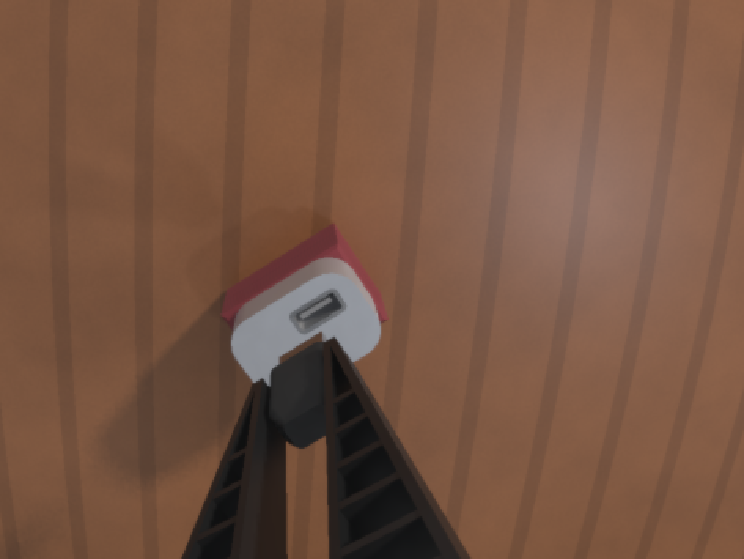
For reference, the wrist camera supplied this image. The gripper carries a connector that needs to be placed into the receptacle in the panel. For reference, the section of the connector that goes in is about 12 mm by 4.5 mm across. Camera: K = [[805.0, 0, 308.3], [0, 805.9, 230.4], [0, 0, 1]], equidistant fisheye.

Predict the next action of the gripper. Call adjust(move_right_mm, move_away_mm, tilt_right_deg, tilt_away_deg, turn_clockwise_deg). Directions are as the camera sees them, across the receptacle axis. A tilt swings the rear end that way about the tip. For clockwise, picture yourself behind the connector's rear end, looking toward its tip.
adjust(3.8, 1.8, -1, 3, 0)
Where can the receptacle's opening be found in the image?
(317, 311)
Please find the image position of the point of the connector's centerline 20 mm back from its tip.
(307, 386)
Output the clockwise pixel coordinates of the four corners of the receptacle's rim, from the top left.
(292, 316), (332, 292), (343, 307), (303, 331)
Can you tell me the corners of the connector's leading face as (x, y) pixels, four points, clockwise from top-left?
(278, 357), (321, 330), (332, 345), (288, 372)
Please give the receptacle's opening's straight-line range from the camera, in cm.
21.6 cm
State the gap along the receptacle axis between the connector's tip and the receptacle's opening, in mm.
29.4 mm
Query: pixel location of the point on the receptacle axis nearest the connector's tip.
(321, 357)
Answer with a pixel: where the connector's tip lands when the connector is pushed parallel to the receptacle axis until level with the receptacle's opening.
(303, 306)
